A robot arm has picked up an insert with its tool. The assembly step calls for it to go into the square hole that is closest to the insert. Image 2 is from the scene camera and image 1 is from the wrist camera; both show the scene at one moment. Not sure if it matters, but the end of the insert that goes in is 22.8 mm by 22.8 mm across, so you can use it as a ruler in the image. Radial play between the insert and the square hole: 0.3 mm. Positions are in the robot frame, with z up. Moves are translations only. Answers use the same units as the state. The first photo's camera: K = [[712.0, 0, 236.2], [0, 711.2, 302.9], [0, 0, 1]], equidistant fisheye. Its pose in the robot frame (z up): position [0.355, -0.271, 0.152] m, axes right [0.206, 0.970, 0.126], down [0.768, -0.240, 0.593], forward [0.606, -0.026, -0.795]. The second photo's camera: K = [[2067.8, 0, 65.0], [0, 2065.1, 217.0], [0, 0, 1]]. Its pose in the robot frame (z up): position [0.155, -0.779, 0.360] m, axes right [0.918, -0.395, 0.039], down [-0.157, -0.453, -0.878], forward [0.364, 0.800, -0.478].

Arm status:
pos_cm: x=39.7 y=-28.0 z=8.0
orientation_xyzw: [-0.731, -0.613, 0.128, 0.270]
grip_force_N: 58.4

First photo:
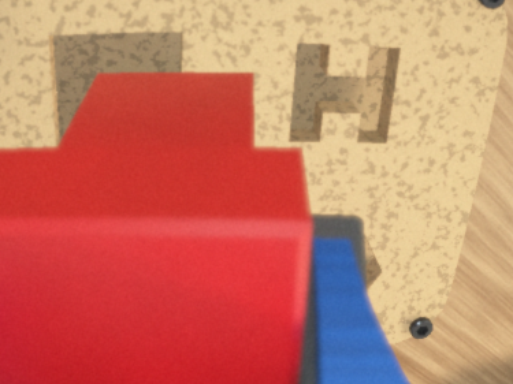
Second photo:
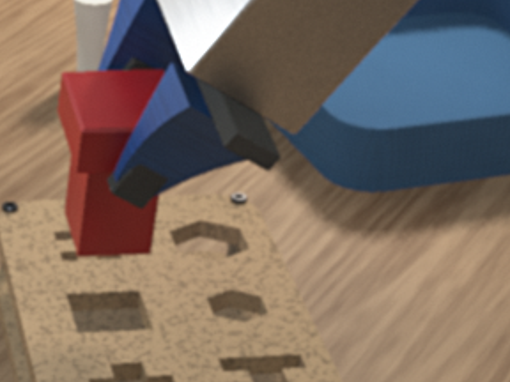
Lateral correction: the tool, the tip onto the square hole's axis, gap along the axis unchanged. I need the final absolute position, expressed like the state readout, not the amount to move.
x=39.5 y=-29.0 z=8.0
